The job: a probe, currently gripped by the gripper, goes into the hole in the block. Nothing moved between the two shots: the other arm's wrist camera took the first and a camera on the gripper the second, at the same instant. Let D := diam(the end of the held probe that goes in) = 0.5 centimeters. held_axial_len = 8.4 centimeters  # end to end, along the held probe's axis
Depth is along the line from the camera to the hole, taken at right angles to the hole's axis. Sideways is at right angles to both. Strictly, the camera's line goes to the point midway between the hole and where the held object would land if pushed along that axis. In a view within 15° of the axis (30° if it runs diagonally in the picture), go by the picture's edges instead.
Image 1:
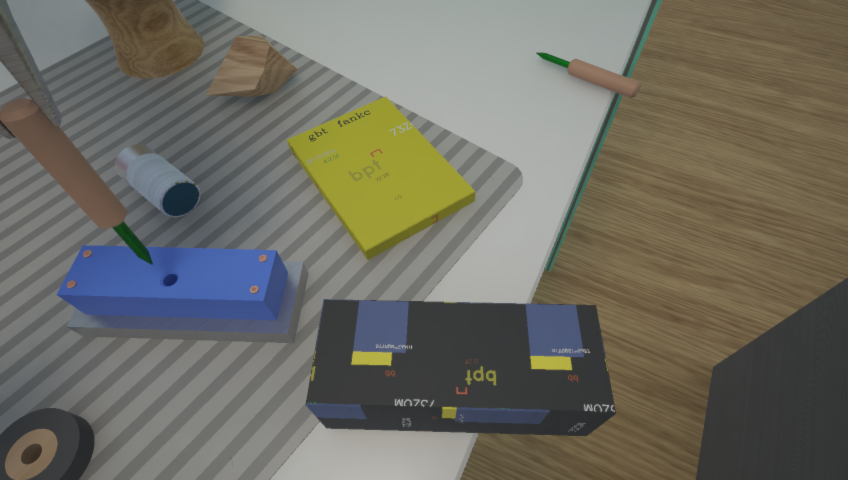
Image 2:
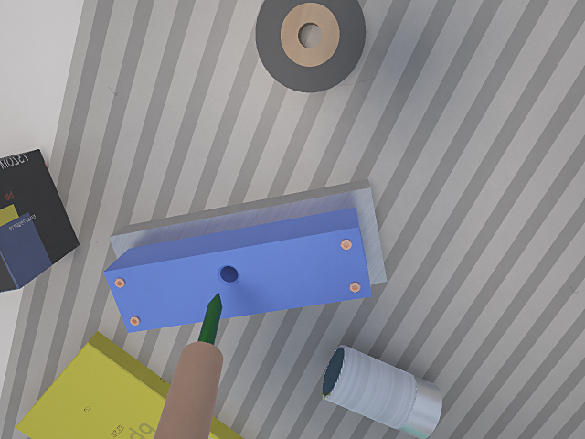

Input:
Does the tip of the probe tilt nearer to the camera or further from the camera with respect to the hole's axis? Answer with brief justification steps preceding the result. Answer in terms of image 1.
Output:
Tip at (152, 264)
50 mm back along its center line: (82, 183)
If it were straight, that would be at (83, 195)
The difference has a component of 11.8 px further from the camera
At about 1.84 px/mm, that's 11.8 / 1.84 = 6.4 mm
Its back end leans asin(6.4 / 50) = 7° that way, so its tip points nearer to the camera
=> nearer
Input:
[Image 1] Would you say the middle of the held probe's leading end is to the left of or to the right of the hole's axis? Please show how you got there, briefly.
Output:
Tip at (152, 264), hole at (169, 278)
Gap along the axis ≈ 15.5 mm
Pushed straight in, it lands at (168, 280)
Its miss has a component of 1.9 px to the left
Scale that way ≈ 2.25 px/mm
Offset = 1.9 / 2.25 = 0.8 mm
=> left
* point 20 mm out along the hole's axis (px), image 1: (148, 257)
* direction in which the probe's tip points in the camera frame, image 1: [0.08, 0.64, 0.76]
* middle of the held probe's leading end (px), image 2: (218, 293)
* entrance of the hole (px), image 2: (228, 275)
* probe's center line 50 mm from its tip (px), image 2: (188, 411)
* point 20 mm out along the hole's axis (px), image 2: (215, 302)
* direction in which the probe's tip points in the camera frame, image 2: [0.00, -0.44, 0.90]
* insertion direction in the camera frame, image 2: [0.09, -0.34, 0.93]
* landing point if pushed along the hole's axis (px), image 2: (228, 273)
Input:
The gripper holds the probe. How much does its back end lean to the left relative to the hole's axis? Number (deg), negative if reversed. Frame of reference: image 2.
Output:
-7
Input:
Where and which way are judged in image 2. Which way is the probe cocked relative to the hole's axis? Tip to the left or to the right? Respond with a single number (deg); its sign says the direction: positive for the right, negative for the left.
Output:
-7
